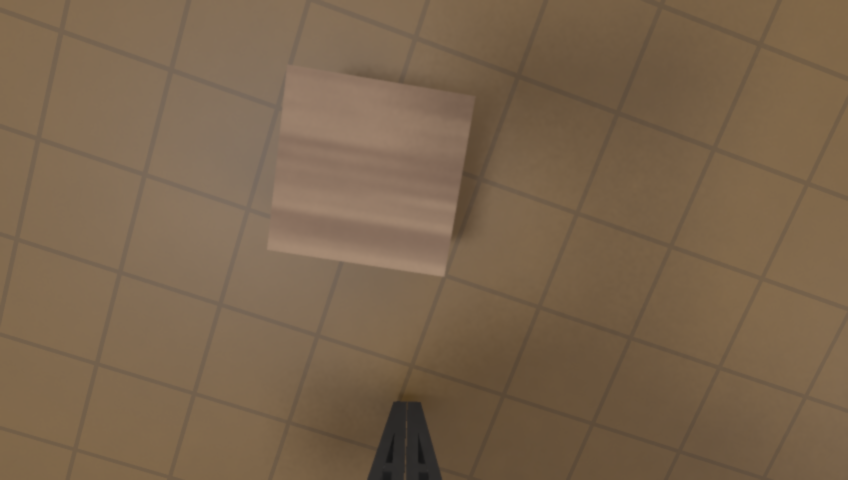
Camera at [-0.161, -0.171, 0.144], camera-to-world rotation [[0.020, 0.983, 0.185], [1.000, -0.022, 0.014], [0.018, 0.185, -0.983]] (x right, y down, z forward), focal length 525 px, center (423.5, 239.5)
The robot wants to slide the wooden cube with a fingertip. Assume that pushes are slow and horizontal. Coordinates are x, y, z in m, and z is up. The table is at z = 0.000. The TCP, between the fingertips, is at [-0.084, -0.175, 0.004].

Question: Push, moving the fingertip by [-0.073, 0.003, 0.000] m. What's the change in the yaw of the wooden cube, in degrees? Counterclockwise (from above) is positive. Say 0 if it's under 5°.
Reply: 27
